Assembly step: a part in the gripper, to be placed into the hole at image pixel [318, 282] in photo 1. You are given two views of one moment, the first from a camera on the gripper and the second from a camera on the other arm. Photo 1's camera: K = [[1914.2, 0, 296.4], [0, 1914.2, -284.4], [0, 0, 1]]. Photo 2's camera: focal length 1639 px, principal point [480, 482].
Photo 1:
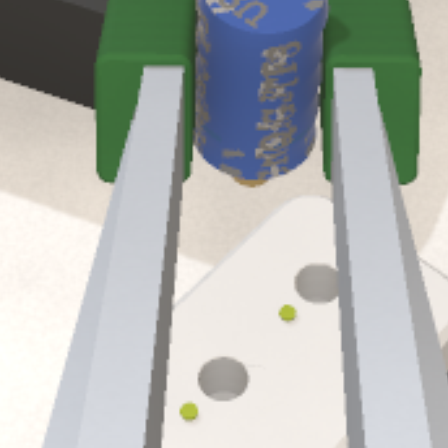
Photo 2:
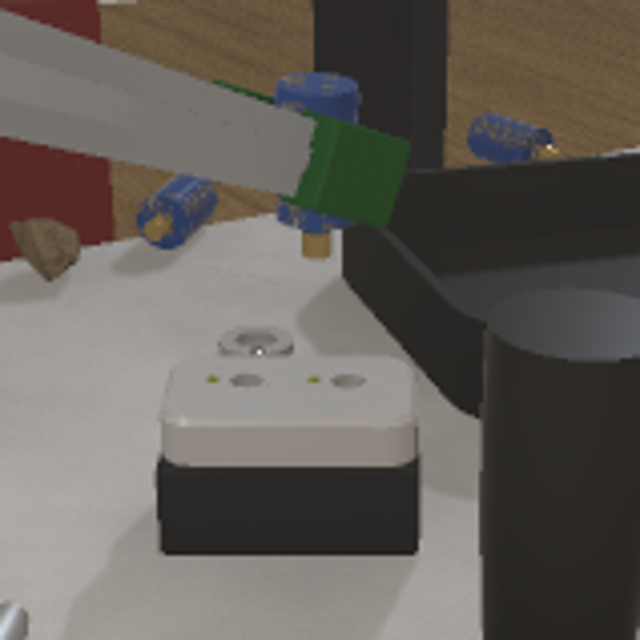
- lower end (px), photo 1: [251, 170]
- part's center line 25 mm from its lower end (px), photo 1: [262, 15]
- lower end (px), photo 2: [316, 254]
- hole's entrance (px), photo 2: [348, 380]
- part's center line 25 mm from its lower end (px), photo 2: [317, 108]
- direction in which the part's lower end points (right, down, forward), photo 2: [-0.05, 0.87, 0.49]
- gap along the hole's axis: 20 mm
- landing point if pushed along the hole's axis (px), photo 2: [317, 365]
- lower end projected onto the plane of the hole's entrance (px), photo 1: [249, 282]
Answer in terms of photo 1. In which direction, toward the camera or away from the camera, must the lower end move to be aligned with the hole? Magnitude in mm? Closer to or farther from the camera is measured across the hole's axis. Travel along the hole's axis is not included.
0 mm
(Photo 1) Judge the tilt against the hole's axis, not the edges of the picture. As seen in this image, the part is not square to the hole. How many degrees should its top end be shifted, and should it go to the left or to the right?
2 degrees, to the left
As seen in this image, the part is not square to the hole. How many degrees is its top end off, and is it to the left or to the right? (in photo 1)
2 degrees, to the right
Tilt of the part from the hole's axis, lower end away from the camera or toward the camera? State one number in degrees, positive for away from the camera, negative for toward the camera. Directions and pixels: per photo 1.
0
